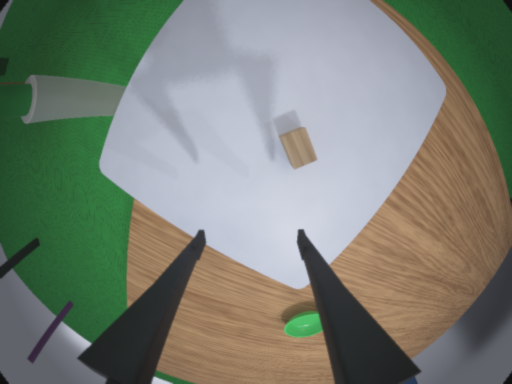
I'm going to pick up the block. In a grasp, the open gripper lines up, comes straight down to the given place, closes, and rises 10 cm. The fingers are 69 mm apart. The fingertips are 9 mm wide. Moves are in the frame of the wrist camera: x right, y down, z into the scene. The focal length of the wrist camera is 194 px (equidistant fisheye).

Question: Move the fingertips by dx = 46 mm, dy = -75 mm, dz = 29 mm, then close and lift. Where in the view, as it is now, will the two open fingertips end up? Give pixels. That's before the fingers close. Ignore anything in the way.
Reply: (265, 145) and (337, 147)

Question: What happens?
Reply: It's held firmly, and lifts cleanly.
